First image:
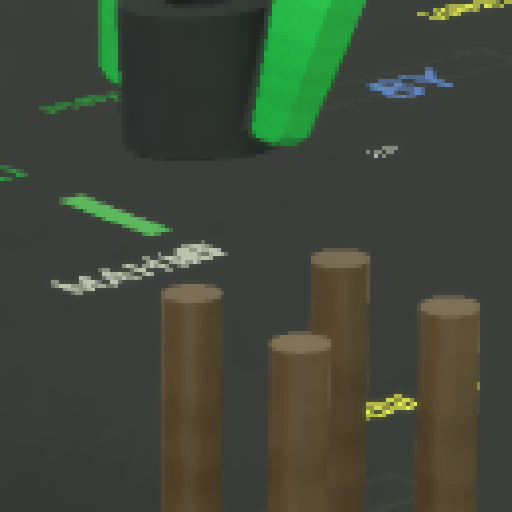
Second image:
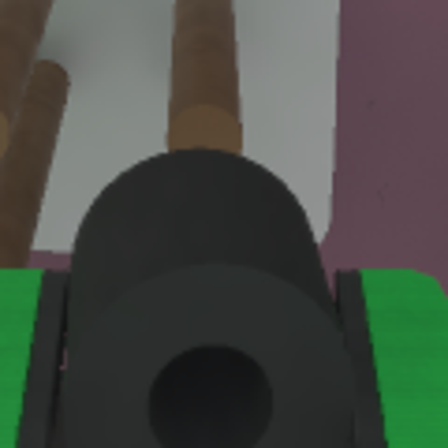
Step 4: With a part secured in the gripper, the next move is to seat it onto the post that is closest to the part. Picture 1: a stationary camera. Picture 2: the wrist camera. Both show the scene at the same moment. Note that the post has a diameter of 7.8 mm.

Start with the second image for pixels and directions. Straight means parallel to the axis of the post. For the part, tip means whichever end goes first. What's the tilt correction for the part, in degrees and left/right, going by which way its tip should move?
4° right

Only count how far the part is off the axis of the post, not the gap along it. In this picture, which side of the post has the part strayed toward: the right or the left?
It has strayed toward the left.

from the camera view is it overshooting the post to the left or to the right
to the left

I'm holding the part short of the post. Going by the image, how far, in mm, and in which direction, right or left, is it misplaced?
1.0 mm, left

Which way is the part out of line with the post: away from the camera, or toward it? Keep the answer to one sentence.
It is out of line away from the camera.

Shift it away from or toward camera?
Toward

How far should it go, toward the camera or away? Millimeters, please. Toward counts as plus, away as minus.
+1.4 mm
